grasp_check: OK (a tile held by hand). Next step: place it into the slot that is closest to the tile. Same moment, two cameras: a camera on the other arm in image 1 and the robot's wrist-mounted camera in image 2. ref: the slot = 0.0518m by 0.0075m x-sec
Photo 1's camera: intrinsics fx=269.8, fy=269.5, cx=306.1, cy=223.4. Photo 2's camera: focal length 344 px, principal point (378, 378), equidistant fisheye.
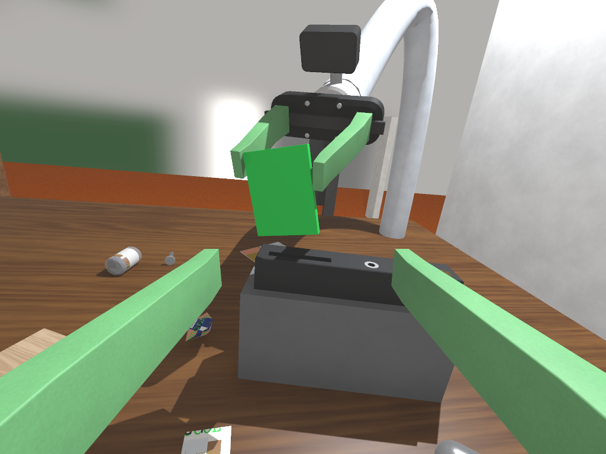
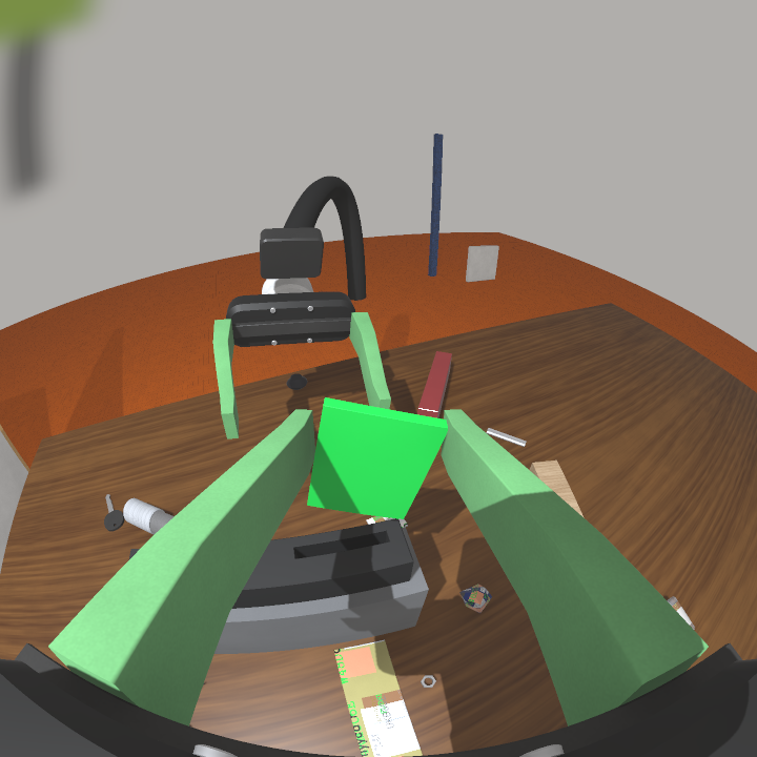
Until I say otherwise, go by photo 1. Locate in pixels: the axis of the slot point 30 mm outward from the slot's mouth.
(303, 222)
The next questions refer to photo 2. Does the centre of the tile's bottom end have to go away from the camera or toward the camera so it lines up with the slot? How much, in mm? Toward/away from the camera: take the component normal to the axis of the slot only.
toward, 8.4 mm
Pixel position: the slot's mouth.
(341, 545)
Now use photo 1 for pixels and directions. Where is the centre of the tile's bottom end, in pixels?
(288, 234)
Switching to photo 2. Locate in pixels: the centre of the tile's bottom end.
(356, 509)
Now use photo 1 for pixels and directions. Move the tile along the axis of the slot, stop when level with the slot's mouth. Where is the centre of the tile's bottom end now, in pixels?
(285, 259)
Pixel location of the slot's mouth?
(299, 256)
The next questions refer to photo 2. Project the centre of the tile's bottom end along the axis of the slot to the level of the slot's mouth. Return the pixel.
(358, 530)
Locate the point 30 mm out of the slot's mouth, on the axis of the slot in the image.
(336, 515)
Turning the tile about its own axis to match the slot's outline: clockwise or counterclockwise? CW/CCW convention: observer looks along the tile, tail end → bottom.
counterclockwise
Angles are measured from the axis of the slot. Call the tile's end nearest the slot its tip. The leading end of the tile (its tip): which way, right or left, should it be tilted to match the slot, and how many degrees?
Right, 13°
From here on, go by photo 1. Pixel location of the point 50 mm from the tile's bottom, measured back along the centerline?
(278, 169)
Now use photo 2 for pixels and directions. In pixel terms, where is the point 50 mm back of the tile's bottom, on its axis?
(379, 440)
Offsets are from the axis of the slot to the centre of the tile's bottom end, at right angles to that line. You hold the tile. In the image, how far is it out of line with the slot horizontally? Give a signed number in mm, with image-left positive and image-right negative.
-10.0 mm
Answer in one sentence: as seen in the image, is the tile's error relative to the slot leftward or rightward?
Its error is rightward.
